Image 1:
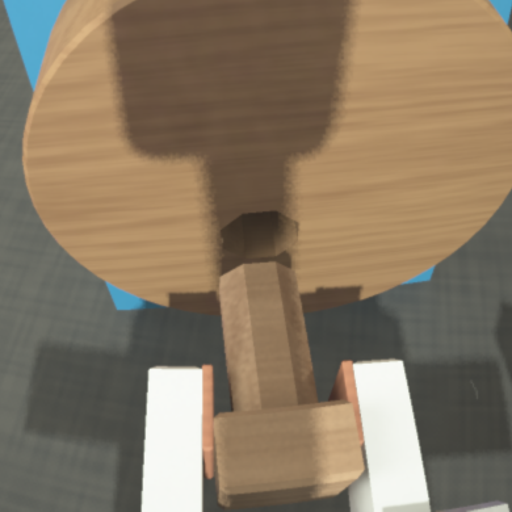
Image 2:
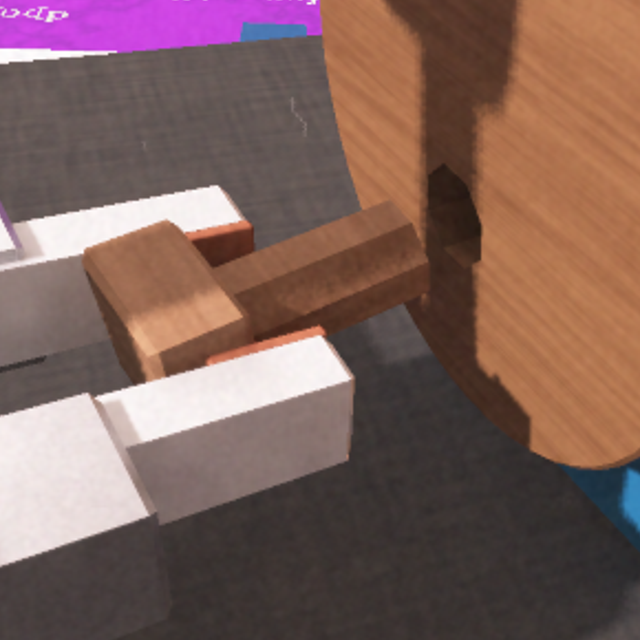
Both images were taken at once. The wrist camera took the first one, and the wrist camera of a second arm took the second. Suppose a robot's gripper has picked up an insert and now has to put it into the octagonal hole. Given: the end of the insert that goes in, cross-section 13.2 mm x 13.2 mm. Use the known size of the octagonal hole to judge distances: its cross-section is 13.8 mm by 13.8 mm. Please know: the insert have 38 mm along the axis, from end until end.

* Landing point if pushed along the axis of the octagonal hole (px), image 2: (448, 233)
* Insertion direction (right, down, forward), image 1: [-0.04, -0.69, 0.72]
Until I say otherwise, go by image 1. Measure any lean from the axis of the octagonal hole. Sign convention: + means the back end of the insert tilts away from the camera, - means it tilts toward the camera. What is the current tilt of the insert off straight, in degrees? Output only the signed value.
+4.1
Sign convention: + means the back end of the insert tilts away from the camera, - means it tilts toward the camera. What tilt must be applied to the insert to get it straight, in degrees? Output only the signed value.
-4.1
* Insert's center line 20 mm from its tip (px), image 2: (269, 304)
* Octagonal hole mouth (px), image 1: (260, 235)
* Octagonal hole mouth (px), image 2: (454, 217)
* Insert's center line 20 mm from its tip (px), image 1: (271, 388)
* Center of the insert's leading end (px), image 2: (402, 248)
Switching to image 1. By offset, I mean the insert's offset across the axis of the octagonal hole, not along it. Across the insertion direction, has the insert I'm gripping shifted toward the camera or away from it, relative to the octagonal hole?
It has shifted away from the camera.
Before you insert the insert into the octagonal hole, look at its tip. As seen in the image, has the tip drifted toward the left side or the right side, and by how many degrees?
The left side, 1.8 degrees
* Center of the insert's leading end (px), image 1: (256, 281)
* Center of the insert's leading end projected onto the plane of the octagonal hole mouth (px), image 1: (253, 247)
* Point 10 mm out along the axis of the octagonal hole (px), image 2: (390, 237)
